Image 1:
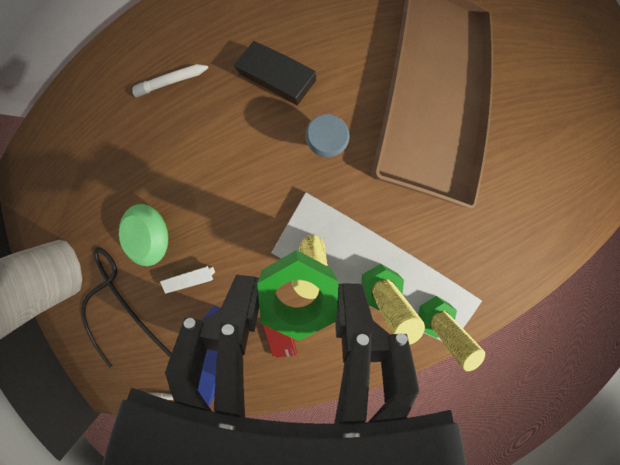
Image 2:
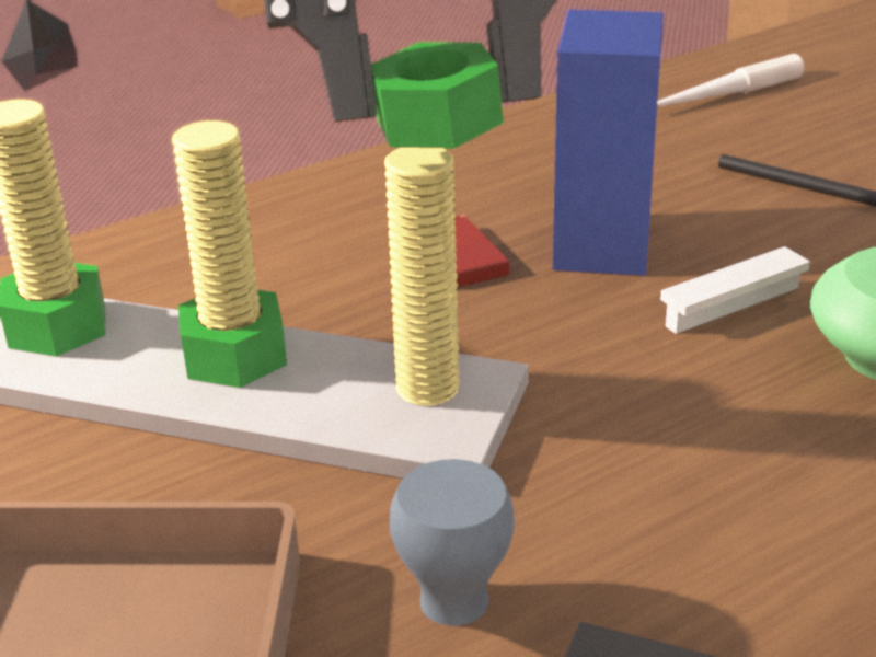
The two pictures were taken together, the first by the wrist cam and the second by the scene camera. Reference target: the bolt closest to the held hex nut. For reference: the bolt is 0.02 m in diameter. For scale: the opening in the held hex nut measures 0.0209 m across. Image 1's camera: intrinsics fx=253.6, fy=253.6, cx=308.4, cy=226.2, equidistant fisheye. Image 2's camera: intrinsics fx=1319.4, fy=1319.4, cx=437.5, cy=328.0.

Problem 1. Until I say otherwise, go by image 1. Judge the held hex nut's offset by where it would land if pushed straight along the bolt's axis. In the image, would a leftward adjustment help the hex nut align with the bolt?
No

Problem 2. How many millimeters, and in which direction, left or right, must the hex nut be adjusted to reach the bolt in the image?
6.0 mm, right

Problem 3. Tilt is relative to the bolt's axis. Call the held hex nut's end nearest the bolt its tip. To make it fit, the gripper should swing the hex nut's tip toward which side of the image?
Right
